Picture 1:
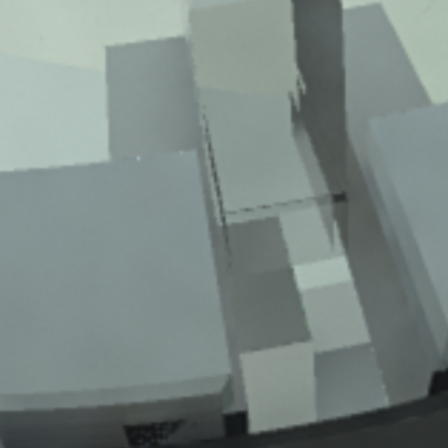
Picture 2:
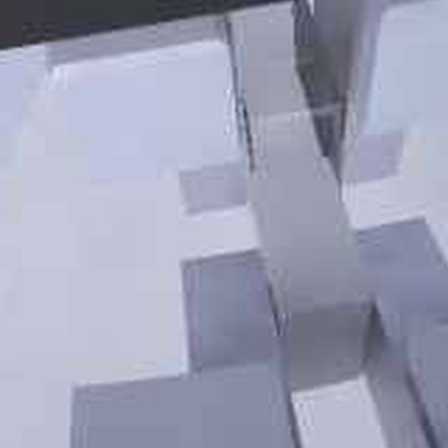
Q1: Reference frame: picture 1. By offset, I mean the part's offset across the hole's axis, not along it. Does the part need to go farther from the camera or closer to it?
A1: Farther from the camera, by 5.1 mm.

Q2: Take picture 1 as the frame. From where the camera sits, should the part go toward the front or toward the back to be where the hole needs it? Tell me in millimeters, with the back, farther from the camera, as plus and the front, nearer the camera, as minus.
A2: +5.1 mm

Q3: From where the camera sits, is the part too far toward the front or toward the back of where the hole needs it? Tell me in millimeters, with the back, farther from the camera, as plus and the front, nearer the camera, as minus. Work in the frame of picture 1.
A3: -5.1 mm

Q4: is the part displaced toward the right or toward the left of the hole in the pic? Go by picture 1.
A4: toward the left

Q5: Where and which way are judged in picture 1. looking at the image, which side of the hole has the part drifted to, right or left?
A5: left
